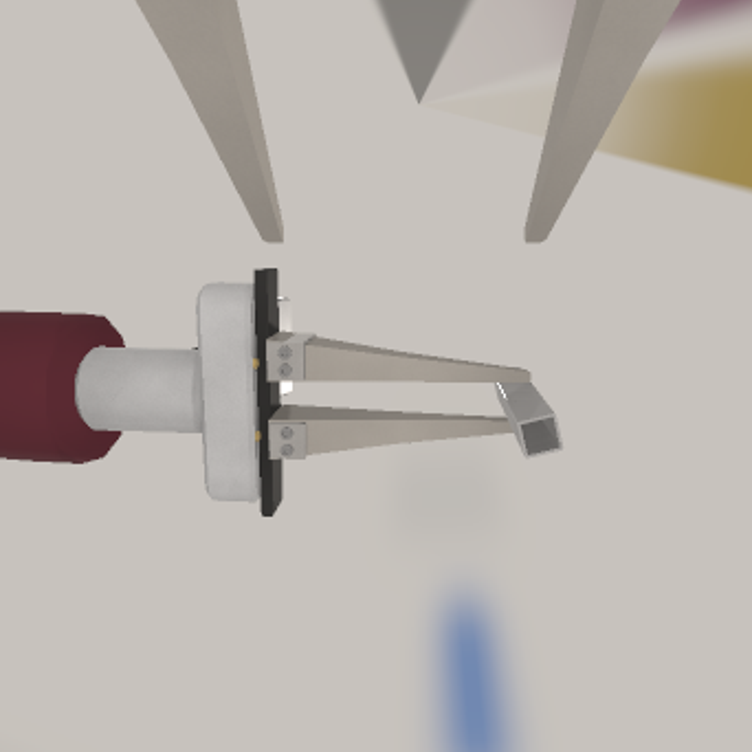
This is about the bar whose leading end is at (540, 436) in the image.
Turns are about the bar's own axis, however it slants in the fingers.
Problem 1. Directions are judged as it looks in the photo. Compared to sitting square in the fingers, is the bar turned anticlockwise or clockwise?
anticlockwise
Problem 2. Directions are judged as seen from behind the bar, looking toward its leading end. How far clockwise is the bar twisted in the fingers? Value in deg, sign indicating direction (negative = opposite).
16.2
